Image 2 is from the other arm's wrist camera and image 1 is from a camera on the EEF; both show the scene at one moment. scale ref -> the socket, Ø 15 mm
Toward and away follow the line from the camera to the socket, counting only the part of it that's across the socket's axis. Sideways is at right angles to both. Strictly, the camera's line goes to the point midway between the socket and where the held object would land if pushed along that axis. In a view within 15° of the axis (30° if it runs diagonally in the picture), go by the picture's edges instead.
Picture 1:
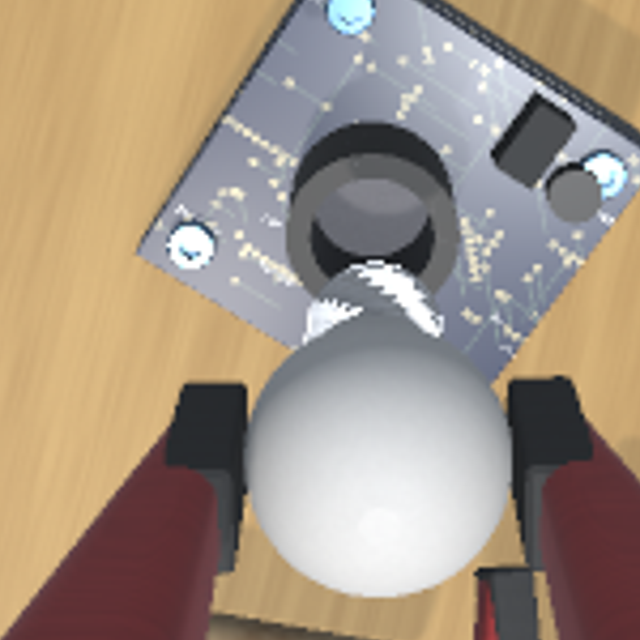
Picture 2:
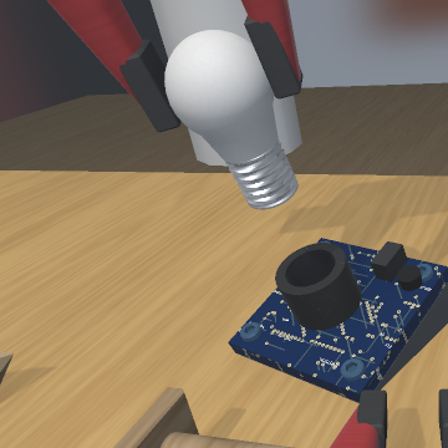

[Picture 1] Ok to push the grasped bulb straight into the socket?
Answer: Yes. It's lined up and straight, so guide it straight in.
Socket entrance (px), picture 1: x=372, y=238
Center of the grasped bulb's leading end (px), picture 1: x=374, y=323
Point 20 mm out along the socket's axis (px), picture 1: x=373, y=300
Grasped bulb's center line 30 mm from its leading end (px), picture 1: x=378, y=464
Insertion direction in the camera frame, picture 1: [0.02, -0.26, 0.97]
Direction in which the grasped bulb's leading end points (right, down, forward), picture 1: [0.01, -0.26, 0.96]
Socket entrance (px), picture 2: x=310, y=267
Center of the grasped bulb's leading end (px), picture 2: x=273, y=193
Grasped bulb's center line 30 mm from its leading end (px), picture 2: x=218, y=81
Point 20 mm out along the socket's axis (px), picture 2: x=282, y=212
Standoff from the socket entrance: 26.1 mm
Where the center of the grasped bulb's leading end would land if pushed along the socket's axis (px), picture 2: x=310, y=267
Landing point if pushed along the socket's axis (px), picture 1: x=373, y=238
